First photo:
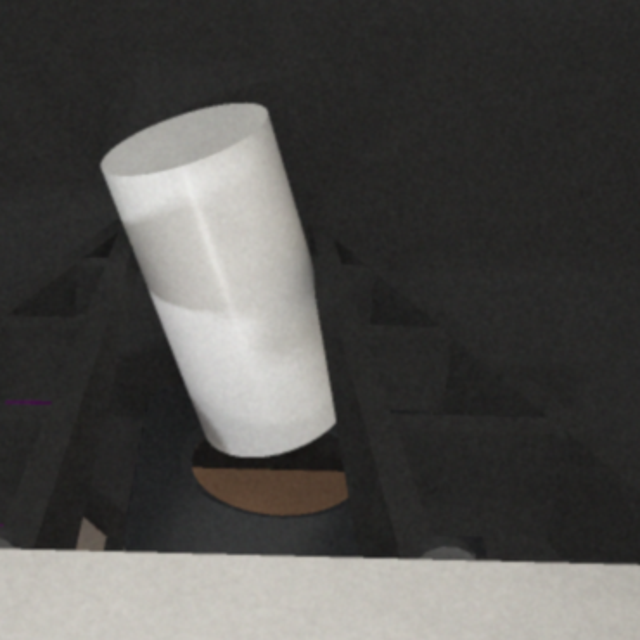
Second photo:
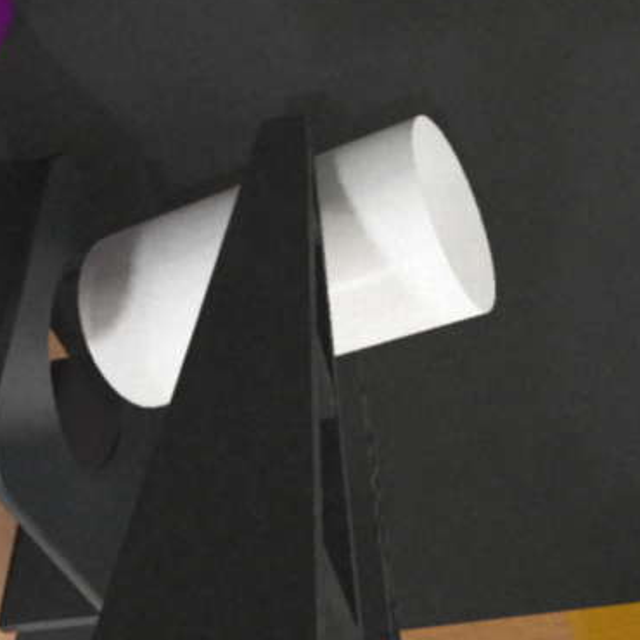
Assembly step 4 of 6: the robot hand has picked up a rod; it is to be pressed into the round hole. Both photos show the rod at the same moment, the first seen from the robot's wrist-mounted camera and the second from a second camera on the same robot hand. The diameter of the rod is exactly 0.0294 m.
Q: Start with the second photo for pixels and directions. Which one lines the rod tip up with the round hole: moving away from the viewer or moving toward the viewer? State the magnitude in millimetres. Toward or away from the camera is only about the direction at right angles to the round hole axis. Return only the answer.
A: toward, 5 mm
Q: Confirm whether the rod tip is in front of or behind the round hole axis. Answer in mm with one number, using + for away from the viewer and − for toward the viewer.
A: 5
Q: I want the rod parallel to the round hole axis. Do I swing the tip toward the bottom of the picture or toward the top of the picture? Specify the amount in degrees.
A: up, 8°
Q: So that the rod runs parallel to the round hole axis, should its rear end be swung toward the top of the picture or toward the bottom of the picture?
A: down
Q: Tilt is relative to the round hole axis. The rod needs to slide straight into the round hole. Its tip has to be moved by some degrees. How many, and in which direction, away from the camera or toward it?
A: 17 degrees, toward the camera.
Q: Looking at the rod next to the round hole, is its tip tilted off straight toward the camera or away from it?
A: Its tip is tilted off away from the camera.
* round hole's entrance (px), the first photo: (277, 457)
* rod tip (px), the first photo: (275, 406)
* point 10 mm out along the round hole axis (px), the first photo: (279, 411)
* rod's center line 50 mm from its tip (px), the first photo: (196, 174)
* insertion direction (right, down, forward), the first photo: [-0.03, 0.93, 0.37]
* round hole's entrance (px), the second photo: (95, 365)
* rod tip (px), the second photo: (138, 318)
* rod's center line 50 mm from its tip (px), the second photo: (412, 226)
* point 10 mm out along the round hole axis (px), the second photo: (155, 356)
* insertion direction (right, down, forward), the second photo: [-0.98, 0.16, 0.12]
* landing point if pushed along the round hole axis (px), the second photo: (101, 324)
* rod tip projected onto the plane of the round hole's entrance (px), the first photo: (273, 434)
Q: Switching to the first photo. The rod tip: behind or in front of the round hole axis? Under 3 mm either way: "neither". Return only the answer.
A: behind
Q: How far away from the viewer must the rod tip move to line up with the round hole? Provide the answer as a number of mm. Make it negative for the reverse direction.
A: -8
